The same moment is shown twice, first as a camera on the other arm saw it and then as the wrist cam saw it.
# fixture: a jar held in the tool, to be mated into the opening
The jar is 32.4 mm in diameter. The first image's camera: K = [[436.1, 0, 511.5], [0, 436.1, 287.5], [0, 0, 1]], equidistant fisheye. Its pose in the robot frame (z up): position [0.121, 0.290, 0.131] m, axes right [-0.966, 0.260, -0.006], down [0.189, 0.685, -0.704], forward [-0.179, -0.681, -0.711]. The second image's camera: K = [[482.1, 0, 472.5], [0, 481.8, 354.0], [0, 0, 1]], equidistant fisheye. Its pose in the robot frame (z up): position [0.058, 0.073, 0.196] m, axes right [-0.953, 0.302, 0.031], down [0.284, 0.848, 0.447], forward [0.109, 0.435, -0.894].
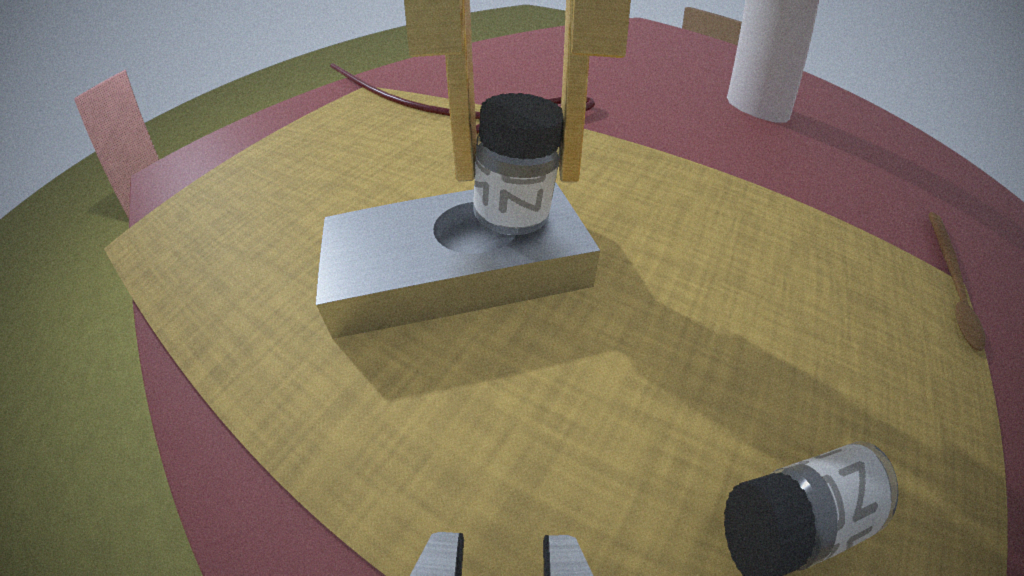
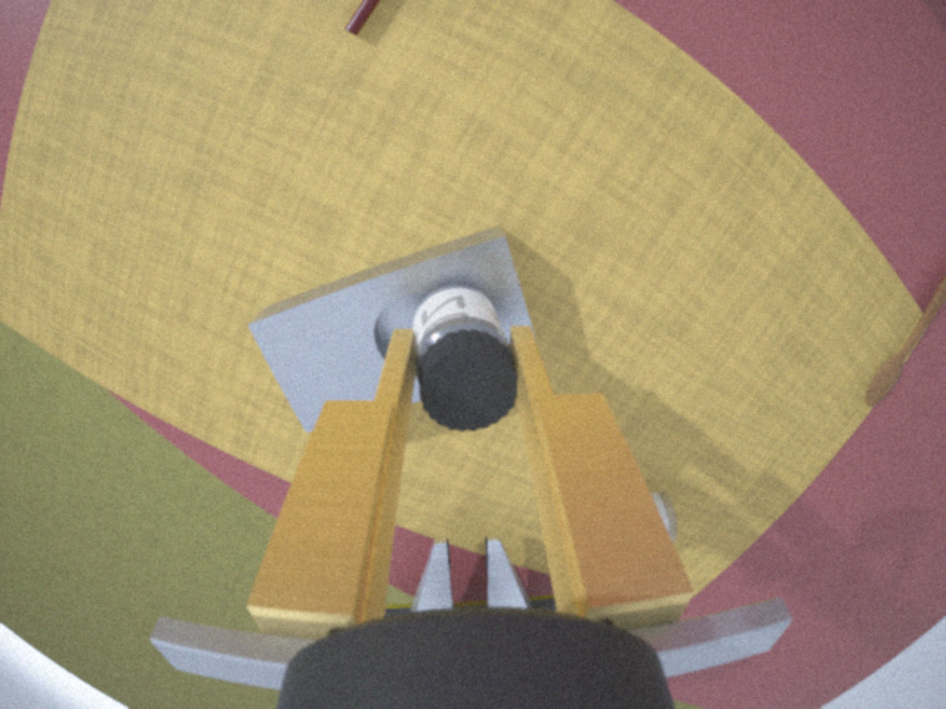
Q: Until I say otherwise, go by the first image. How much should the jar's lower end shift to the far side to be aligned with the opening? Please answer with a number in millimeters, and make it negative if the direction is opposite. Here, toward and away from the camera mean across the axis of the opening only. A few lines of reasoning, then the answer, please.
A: The first image: leading end at (511, 213), opening at (476, 225)
The second image: leading end at (454, 321), opening at (418, 336)
Let g be the gap along the axis, d the offset away from the first image's camera, and s the offset to the right in the first image
s ≈ 15.1 mm
In the first image it looks 4.2 mm out along the axis: 0.8 g + 0.6 d - 0.03 s = 4.2
In the second image it looks -8.1 mm out along the axis: 0.42 g - 0.87 d - 0.27 s = -8.1
Solving: g = 1.7 mm, d = 5.5 mm
=> -5.5
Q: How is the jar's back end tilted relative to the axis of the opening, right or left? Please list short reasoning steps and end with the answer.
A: Leading end at (511, 213)
30 mm back along its center line: (517, 153)
If it were straight, that would be at (510, 151)
The difference has a component of 7.1 px right
At about 2.58 px/mm, that's 7.1 / 2.58 = 2.8 mm
Its back end leans asin(2.8 / 30) = 5° that way, so its leading end points left
=> right
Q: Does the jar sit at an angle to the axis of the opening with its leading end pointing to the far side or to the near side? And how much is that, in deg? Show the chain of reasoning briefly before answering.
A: Leading end at (511, 213)
30 mm back along its center line: (517, 153)
If it were straight, that would be at (510, 151)
The difference has a component of 2.4 px to the near side
At about 1.18 px/mm, that's 2.4 / 1.18 = 2.0 mm
Its back end leans asin(2.0 / 30) = 4° that way, so its leading end points to the far side
=> 4° to the far side
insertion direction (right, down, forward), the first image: [0.01, 0.70, 0.71]
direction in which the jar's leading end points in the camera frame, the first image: [-0.09, 0.65, 0.75]
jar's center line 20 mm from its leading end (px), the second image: (460, 345)
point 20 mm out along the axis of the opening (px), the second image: (414, 358)
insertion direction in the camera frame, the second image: [-0.03, -0.45, 0.89]
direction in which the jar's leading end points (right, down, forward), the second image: [-0.13, -0.50, 0.86]
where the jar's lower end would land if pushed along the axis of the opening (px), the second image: (454, 319)
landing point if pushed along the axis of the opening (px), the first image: (511, 216)
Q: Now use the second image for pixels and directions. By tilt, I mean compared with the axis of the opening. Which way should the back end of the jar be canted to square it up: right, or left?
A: It should be canted left.
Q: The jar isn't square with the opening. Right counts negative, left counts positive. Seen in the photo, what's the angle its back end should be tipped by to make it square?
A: 6°
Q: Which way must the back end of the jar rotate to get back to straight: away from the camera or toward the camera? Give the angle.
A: Toward the camera, 3°
